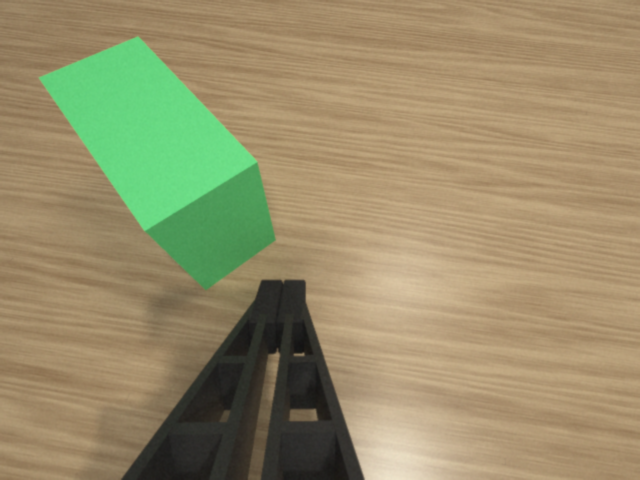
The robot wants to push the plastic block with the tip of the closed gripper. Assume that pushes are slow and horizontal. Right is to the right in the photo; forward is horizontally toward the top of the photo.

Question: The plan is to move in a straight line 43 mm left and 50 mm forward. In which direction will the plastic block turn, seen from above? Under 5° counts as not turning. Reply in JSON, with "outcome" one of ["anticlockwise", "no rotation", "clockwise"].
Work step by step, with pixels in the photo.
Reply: The push goes from (283, 293) to (187, 177).
In the photo, it goes mostly up.
The center of mass is at (173, 170). Projected to the push's height, it's at (149, 131).
The push's line passes through the center of mass.
Pushing up, through the center of mass, slides it with almost no turn.
Answer: {"outcome": "no rotation"}
